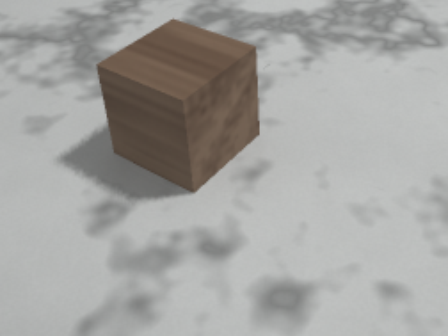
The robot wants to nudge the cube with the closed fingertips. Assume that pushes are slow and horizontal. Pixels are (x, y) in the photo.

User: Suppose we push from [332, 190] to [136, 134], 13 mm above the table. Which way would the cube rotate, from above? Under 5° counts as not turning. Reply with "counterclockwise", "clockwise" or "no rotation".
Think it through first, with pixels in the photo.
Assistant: In the photo, it goes mostly left.
The center of mass is at [182, 101].
The push's line passes below the center of mass.
Pushing left, below the center of mass, turns it clockwise.
Answer: clockwise
